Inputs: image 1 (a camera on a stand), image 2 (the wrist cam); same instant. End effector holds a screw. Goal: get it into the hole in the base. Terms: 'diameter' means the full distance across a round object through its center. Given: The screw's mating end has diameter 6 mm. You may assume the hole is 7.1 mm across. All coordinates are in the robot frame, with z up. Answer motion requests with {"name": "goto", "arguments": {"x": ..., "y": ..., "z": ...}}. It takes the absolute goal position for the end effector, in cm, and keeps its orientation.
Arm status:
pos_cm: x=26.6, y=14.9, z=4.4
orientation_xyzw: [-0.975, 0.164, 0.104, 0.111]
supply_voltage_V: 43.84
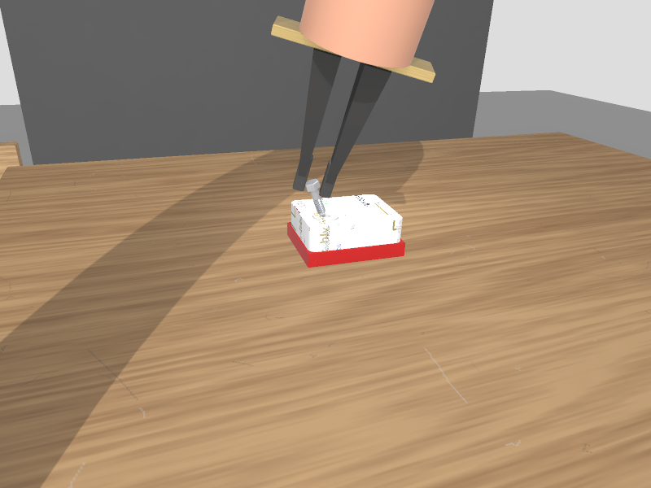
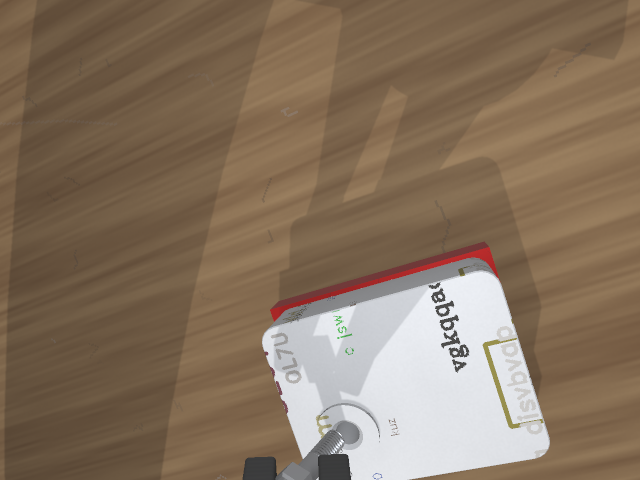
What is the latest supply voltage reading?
43.84 V
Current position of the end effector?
x=26.6, y=14.9, z=4.4
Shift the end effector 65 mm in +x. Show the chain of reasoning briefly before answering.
Now at x=26.6, y=14.9, z=4.4
Move by x=6.5, y=0.0, z=0.0
x: 26.6 + 6.5 = 33.1
y: 14.9 + 0.0 = 14.9
z: 4.4 + 0.0 = 4.4
=> {"name": "goto", "arguments": {"x": 33.1, "y": 14.9, "z": 4.4}}
